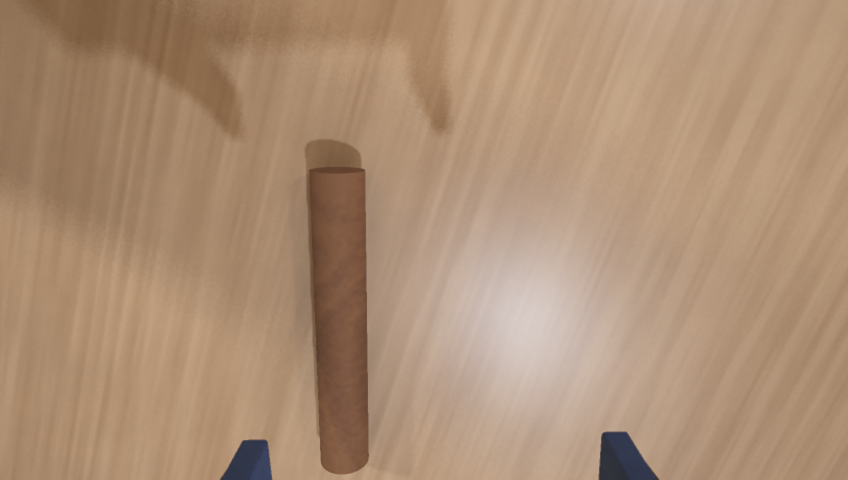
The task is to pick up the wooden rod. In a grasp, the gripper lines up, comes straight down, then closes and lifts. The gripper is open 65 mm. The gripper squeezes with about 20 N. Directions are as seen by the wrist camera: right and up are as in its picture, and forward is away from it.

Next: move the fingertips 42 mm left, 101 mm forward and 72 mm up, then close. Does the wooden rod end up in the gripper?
Yes.

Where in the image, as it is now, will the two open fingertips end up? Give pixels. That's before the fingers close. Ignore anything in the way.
(240, 176) and (404, 171)

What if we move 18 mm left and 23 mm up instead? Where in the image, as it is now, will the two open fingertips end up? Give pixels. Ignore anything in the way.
(183, 359) and (508, 351)
